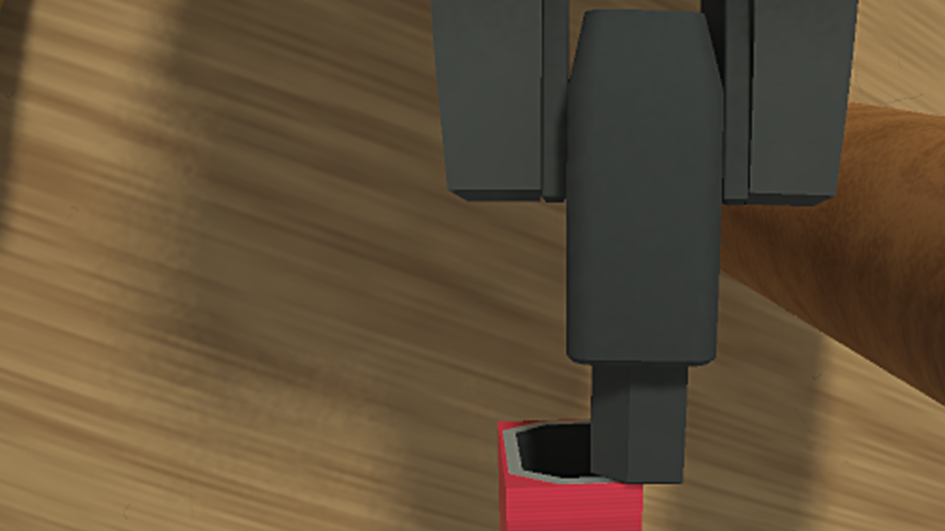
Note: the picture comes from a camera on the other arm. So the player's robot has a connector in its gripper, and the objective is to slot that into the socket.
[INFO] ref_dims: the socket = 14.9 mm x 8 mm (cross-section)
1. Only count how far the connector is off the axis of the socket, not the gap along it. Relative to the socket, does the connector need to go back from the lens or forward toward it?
Back from the lens, 1.8 mm.

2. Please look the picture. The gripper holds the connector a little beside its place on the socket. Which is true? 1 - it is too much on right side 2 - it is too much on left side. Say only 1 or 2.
1

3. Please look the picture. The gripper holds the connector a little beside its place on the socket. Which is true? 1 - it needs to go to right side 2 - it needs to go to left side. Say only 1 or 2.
2

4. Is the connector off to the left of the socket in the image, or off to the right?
It's off to the right.

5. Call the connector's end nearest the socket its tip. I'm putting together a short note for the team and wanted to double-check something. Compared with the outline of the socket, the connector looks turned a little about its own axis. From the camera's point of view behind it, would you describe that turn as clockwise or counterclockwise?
Clockwise

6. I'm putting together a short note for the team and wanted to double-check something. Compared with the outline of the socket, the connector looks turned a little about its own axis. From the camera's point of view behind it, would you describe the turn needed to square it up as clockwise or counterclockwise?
Counterclockwise

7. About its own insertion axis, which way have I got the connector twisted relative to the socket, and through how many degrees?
Clockwise, through 8.2 degrees.
